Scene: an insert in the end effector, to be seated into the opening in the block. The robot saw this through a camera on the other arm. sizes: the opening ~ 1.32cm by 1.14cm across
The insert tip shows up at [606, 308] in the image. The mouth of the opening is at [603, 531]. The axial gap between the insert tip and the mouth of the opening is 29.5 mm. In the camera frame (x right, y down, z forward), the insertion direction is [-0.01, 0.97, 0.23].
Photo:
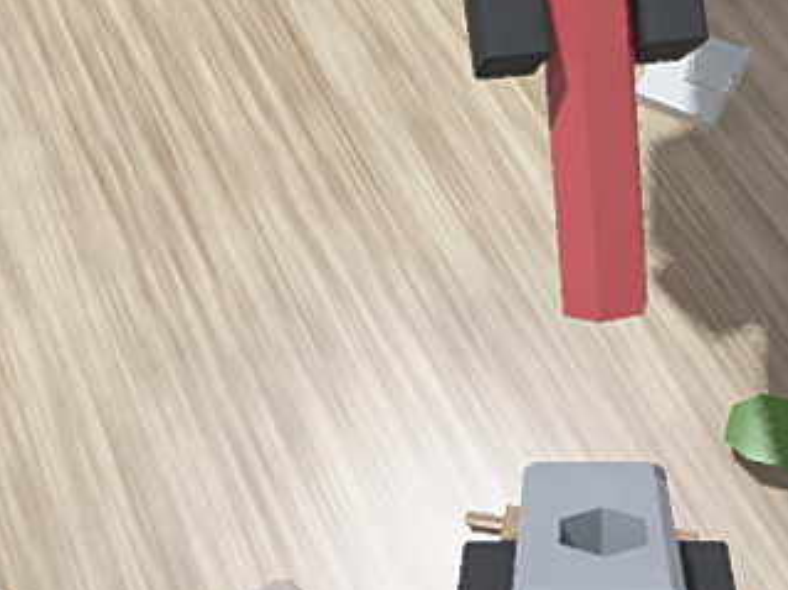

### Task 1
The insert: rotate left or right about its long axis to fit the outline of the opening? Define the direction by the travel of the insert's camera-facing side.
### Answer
right
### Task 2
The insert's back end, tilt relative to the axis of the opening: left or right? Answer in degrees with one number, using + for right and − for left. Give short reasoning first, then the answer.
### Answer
Leading end at [606, 308]
30 mm back along its center line: [590, 69]
If it were straight, that would be at [609, 69]
The difference has a component of 18.9 px left
At about 8.34 px/mm, that's 18.9 / 8.34 = 2.3 mm
Its back end leans asin(2.3 / 30) = 4° that way, so its leading end points right
So: -4
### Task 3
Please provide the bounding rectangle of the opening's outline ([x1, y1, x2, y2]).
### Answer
[558, 508, 648, 555]
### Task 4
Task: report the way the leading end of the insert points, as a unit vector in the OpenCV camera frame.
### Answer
[0.07, 0.97, 0.22]
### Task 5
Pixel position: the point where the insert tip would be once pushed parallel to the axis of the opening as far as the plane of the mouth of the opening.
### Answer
[603, 523]
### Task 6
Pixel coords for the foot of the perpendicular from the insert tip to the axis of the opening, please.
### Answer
[606, 313]
